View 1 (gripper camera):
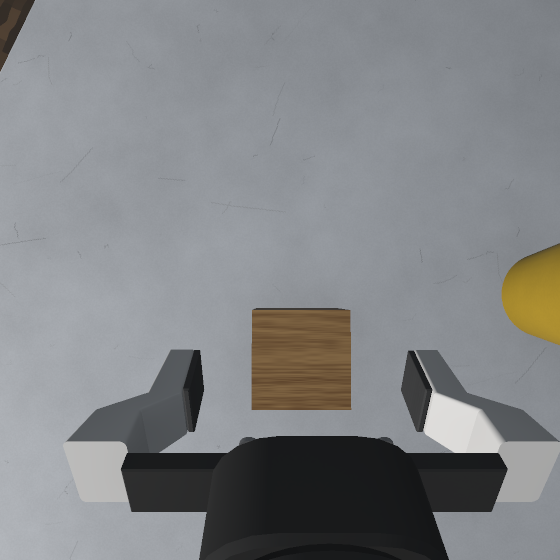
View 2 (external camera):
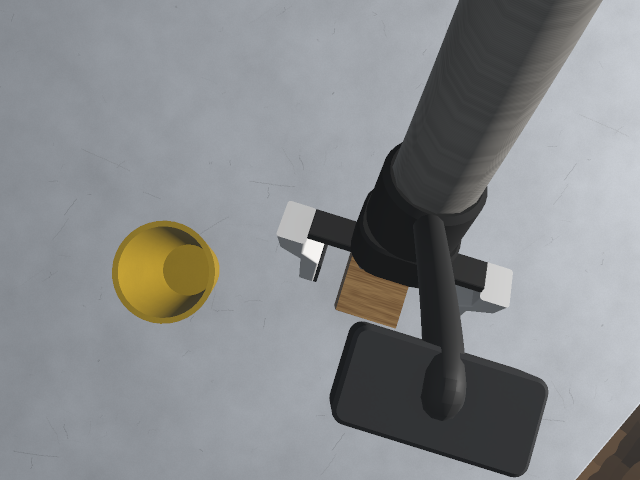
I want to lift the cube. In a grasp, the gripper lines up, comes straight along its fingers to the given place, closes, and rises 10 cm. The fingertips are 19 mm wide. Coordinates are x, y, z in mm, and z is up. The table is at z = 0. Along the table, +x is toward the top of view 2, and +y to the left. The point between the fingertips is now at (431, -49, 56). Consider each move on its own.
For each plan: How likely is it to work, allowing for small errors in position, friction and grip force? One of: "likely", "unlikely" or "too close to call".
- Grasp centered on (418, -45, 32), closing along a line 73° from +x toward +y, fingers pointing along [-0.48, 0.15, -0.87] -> likely
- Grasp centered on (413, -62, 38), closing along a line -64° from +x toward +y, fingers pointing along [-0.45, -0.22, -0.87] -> unlikely
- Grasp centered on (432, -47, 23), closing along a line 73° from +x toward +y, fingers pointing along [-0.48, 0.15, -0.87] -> likely
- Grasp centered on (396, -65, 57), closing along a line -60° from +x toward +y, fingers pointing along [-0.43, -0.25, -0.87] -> unlikely
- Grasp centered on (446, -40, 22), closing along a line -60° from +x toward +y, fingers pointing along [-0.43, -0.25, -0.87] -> unlikely
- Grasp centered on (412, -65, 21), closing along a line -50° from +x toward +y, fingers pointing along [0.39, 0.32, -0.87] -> unlikely
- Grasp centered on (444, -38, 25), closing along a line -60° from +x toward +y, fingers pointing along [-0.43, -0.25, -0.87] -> unlikely
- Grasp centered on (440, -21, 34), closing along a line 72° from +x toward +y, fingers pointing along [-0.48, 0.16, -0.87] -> unlikely
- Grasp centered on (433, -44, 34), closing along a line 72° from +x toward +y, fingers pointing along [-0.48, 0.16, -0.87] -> likely
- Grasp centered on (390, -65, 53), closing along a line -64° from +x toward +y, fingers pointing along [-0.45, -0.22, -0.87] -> unlikely
